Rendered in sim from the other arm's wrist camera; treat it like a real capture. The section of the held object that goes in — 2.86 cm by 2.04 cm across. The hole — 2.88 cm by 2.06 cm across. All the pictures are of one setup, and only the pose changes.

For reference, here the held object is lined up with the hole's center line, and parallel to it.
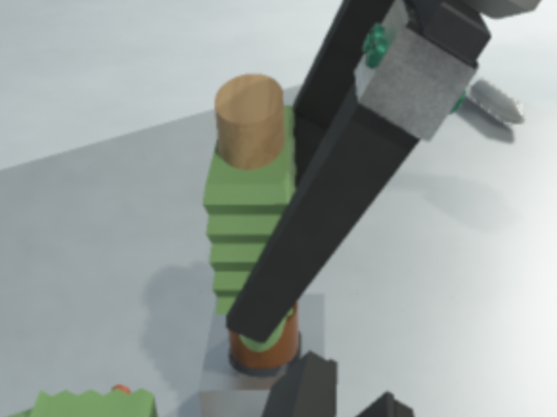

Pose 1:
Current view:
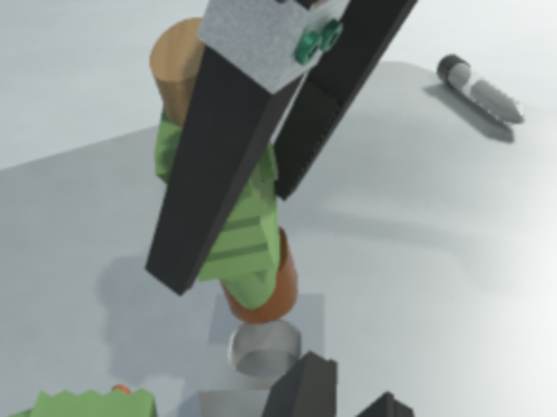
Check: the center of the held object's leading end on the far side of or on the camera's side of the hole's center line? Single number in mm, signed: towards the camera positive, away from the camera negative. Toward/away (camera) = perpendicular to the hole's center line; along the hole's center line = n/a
-4
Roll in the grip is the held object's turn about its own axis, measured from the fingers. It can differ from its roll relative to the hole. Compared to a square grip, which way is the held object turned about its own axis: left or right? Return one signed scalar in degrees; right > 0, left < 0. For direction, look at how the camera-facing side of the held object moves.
27
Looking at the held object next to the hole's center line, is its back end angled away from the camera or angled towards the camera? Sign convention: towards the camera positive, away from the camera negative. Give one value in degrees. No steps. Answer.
6
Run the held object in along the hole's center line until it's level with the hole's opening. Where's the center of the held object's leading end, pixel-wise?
[267, 338]
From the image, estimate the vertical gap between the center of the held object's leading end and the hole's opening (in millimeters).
17 mm

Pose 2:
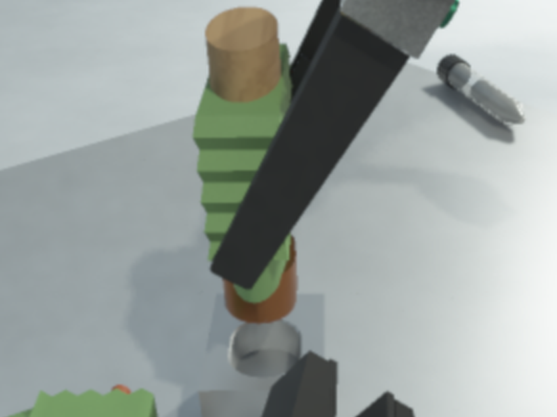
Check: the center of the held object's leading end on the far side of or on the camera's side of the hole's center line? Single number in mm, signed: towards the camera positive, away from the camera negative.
0
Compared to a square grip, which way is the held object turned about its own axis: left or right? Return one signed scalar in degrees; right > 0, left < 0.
4
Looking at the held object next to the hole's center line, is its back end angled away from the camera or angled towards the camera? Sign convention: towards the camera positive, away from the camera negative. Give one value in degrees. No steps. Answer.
0
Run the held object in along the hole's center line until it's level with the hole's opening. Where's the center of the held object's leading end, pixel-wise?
[265, 346]
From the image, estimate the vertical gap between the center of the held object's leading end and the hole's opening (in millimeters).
18 mm

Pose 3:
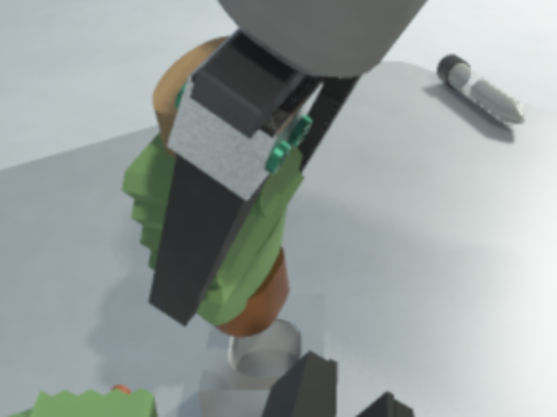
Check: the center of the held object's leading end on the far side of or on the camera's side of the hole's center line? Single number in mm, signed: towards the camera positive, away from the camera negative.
-5
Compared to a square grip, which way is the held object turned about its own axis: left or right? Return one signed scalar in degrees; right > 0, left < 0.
4
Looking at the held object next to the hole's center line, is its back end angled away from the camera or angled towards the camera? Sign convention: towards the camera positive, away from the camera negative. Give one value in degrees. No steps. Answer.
10
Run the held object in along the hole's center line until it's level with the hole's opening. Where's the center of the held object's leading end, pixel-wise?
[253, 337]
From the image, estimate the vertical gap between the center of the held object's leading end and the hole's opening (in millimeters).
12 mm

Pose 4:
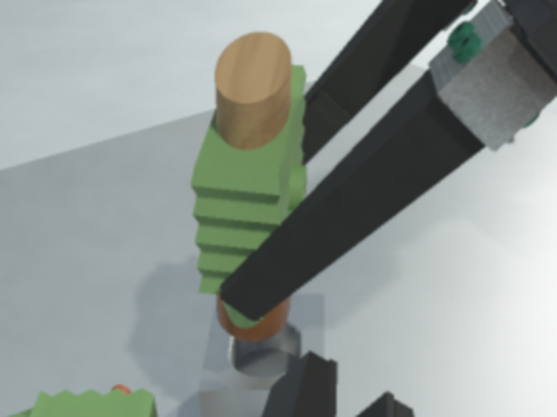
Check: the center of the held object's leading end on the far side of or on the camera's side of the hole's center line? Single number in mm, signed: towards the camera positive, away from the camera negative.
0
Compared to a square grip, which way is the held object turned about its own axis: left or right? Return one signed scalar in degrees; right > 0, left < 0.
-5
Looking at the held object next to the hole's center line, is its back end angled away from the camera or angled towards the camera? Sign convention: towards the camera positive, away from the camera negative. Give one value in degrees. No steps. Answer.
9
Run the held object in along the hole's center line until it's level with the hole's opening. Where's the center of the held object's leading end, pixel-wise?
[257, 346]
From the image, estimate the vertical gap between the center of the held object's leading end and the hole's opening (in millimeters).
14 mm

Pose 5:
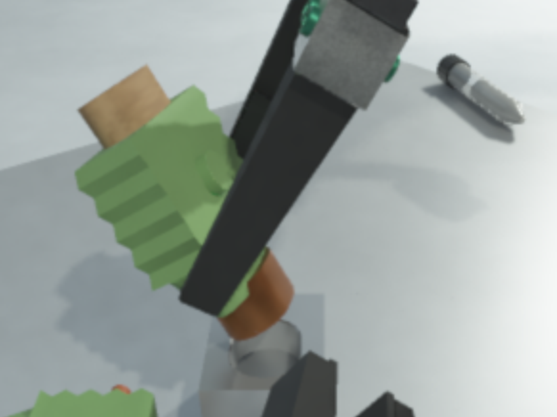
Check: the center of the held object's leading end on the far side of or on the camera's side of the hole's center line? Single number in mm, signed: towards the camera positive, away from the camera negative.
-2
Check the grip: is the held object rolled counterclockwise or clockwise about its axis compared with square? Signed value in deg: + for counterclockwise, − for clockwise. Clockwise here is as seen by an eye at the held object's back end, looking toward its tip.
-6
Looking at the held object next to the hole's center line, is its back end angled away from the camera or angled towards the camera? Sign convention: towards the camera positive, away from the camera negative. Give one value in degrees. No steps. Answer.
-13
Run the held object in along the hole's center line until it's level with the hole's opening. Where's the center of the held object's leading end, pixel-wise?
[265, 341]
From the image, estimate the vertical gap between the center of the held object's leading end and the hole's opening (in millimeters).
10 mm

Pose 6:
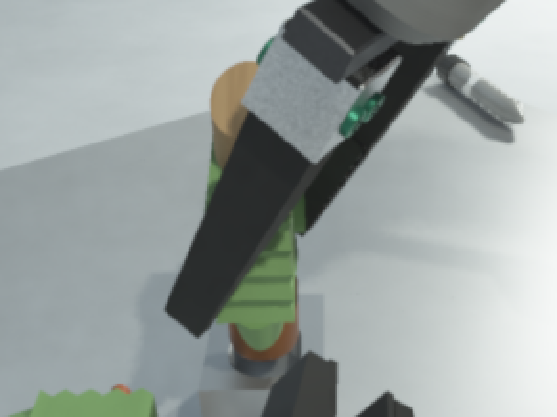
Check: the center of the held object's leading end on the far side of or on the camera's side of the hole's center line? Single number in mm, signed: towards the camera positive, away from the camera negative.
0
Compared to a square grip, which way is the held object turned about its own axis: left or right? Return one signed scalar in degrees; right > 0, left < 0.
27
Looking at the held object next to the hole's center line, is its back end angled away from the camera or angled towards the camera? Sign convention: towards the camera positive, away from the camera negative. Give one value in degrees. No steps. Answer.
9
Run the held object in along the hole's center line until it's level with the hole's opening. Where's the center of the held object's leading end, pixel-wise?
[265, 346]
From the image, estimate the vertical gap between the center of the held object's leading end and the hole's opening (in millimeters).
7 mm
